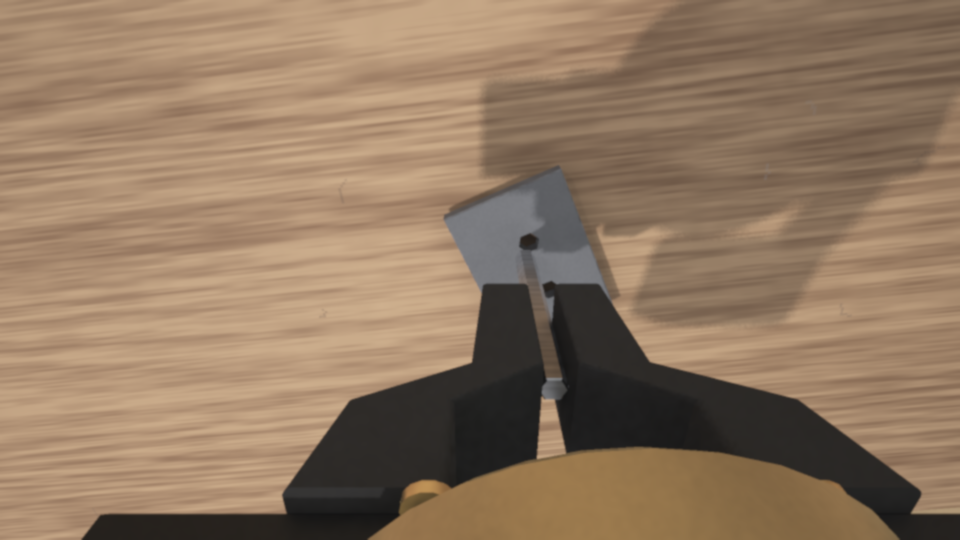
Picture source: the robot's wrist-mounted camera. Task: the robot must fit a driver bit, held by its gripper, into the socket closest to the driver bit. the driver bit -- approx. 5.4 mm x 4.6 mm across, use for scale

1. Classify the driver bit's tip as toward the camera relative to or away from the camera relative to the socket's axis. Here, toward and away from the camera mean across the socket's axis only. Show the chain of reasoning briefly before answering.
Tip at [524, 257], socket at [529, 242]
Gap along the axis ≈ 5.6 mm
Pushed straight in, it lands at [523, 248]
Its miss has a component of 4.4 px away from the camera
Scale that way ≈ 3.32 px/mm
Offset = 4.4 / 3.32 = 1.3 mm
So: Away
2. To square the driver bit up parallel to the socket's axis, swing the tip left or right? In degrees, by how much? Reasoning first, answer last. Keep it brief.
Tip at [524, 257]
50 mm back along its center line: [551, 382]
If it were straight, that would be at [551, 382]
The difference has a component of 0.0 px left
At about 5.91 px/mm, that's 0.0 / 5.91 = 0.0 mm
Its tail end leans asin(0.0 / 50) = 0° that way
So: 0°
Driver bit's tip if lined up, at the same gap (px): [531, 251]
